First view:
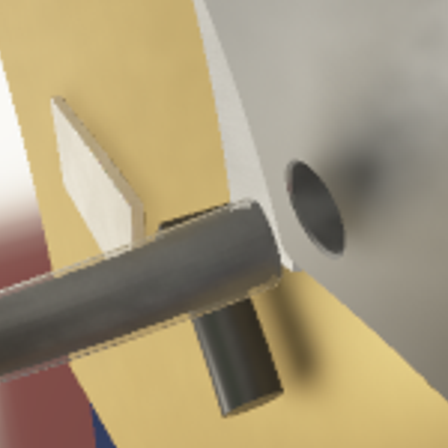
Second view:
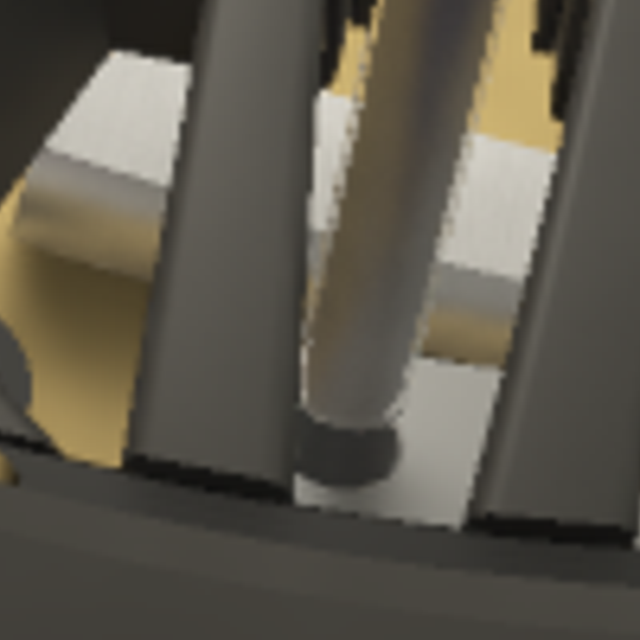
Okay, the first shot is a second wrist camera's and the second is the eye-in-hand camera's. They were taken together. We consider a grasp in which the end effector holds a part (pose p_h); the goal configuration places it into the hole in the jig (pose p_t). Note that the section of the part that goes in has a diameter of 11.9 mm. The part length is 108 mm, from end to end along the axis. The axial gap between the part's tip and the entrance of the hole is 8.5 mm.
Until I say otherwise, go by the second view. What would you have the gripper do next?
Swing the part's tail end 2° to the left and 10° nearer to the camera, pivoting on its tip. Then push it straight in.
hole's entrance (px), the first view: (314, 209)
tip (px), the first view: (266, 239)
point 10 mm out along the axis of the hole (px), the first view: (256, 244)
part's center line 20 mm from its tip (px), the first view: (128, 292)
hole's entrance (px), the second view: (339, 439)
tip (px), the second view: (348, 397)
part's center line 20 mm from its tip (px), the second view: (382, 252)
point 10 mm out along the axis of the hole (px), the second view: (349, 384)
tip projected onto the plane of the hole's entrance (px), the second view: (340, 442)
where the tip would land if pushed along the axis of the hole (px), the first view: (316, 210)
